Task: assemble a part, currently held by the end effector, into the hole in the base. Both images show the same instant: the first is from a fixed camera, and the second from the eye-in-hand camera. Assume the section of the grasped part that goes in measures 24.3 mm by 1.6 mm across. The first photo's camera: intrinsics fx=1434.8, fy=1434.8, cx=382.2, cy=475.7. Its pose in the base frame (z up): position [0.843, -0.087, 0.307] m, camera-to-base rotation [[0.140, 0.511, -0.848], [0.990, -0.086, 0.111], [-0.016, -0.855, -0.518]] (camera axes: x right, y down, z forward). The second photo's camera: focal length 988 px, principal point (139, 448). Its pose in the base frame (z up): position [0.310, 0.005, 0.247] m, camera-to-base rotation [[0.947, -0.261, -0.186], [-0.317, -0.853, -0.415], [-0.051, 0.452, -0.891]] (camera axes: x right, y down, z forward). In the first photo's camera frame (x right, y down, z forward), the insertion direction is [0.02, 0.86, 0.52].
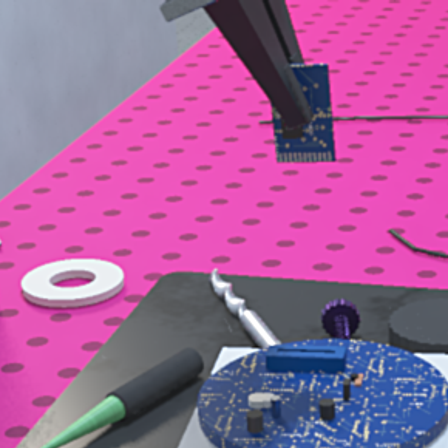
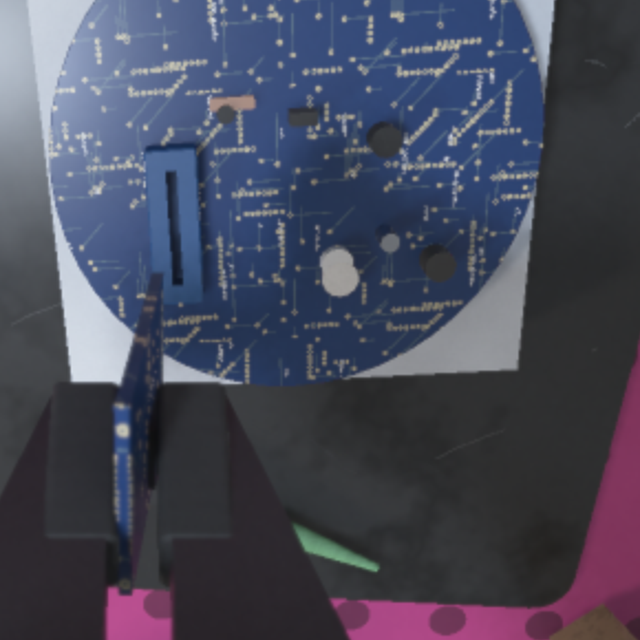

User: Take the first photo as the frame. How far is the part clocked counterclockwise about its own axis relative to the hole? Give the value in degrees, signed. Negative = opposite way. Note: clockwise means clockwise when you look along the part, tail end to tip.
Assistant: -4
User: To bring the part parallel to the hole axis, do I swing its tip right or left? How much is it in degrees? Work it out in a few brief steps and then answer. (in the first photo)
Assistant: Tip at (306, 162)
30 mm back along its center line: (299, 86)
If it were straight, that would be at (303, 87)
The difference has a component of 3.5 px left
At about 2.58 px/mm, that's 3.5 / 2.58 = 1.4 mm
Its tail end leans asin(1.4 / 30) = 3° that way, so its tip points right
Answer: 3° left
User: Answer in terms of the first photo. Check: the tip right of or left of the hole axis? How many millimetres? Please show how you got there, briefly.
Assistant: Tip at (306, 162), hole at (306, 350)
Gap along the axis ≈ 83.1 mm
Pushed straight in, it lands at (314, 350)
Its miss has a component of 8.9 px right
Scale that way ≈ 2.34 px/mm
Offset = 8.9 / 2.34 = 3.8 mm
Answer: 3.8 mm right
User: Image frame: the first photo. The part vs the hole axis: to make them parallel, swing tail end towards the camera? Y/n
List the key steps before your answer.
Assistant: Tip at (306, 162)
30 mm back along its center line: (299, 86)
If it were straight, that would be at (303, 87)
The difference has a component of 1.6 px away from the camera
At about 0.73 px/mm, that's 1.6 / 0.73 = 2.2 mm
Its tail end leans asin(2.2 / 30) = 4° that way, so its tip points towards the camera
Answer: Yes
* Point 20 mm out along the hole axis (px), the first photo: (303, 307)
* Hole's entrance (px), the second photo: (174, 229)
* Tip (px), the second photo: (157, 355)
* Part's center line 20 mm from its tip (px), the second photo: (142, 424)
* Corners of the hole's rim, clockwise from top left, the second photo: (165, 171), (176, 170), (183, 285), (172, 286)
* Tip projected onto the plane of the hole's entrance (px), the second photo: (170, 212)
